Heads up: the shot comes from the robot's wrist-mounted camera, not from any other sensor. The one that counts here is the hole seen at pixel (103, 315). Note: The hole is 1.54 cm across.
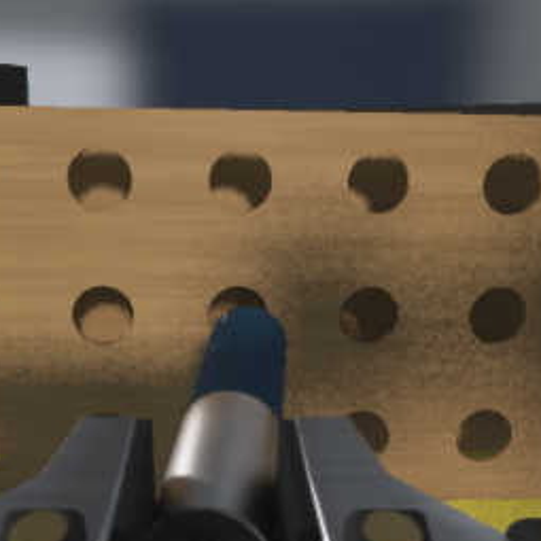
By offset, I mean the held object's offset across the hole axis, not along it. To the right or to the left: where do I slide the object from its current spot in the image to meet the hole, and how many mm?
To the left, 32 mm
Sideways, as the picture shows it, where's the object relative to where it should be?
Too far right
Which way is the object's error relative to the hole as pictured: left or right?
Right
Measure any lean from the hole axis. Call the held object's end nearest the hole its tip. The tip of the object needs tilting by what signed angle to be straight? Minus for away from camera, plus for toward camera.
-11°
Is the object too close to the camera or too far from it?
Too close
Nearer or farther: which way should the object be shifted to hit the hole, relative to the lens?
Farther
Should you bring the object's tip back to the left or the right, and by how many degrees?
The left, 9°
